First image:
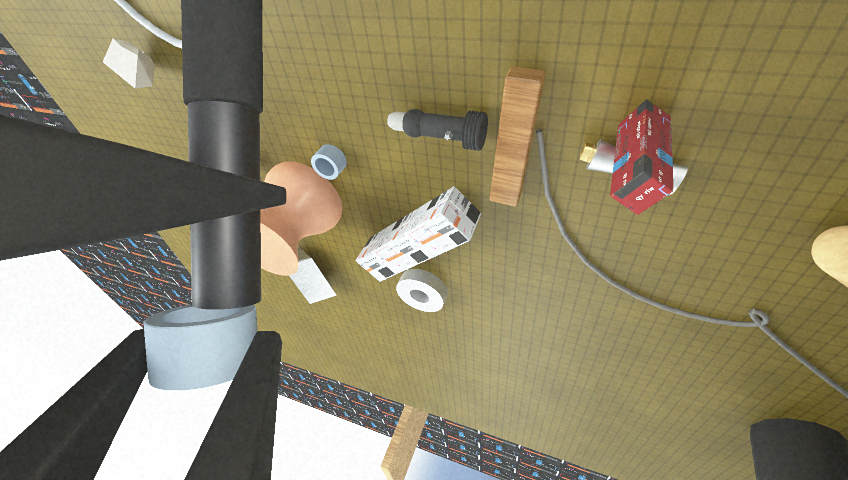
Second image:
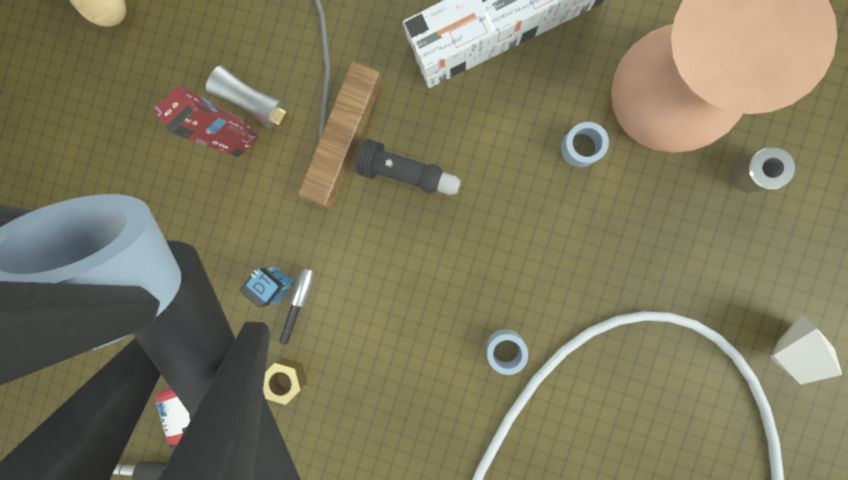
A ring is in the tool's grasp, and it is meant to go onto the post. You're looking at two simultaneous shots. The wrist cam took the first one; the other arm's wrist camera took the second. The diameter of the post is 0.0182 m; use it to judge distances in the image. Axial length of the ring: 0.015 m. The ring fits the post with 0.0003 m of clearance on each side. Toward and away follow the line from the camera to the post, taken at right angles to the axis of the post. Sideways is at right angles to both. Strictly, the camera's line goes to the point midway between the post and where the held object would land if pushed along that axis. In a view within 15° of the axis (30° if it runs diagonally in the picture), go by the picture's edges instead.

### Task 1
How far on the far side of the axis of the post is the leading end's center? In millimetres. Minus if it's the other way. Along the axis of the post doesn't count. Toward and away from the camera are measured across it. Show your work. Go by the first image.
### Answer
The first image: leading end at (202, 312), post at (227, 301)
The second image: leading end at (107, 298), post at (151, 268)
Let g be the gap along the axis, d the offset away from the first image's camera, and s the offset to the right in the first image
s ≈ -6.2 mm
In the first image it looks 2.4 mm out along the axis: 0.98 g - 0.22 d - 0.01 s = 2.4
In the second image it looks -8.8 mm across the axis (right is positive): 0.97 d + 0.24 s = -8.8
Solving: g = 0.7 mm, d = -7.5 mm
=> -7.5

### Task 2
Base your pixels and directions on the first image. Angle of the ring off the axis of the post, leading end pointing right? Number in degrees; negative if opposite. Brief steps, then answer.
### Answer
Leading end at (202, 312)
10 mm back along its center line: (205, 349)
If it were straight, that would be at (203, 349)
The difference has a component of 1.9 px right
At about 4.25 px/mm, that's 1.9 / 4.25 = 0.4 mm
Its back end leans asin(0.4 / 10) = 2° that way, so its leading end points left
=> -2

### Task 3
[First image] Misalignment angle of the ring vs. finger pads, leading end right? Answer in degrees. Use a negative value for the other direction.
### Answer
-3

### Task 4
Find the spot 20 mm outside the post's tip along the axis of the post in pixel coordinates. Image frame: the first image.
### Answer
(228, 368)

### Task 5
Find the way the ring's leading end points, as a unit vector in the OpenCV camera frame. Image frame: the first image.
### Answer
[-0.03, -1.00, -0.08]

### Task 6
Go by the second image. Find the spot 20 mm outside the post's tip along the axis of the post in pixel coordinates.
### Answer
(107, 189)

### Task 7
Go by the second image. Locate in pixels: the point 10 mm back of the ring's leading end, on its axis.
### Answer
(80, 259)

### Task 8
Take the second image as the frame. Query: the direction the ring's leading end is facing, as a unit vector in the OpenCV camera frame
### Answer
[0.01, 0.79, 0.62]

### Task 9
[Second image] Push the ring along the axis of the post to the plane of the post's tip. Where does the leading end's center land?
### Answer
(108, 300)

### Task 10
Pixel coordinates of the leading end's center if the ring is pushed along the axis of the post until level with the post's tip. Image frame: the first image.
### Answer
(202, 309)

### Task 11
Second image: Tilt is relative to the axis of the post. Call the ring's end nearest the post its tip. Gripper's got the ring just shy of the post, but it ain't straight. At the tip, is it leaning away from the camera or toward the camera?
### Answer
Toward

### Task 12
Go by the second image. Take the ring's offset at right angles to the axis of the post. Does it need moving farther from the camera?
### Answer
Yes.

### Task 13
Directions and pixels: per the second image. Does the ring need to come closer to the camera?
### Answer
No.

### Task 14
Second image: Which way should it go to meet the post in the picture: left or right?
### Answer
Right
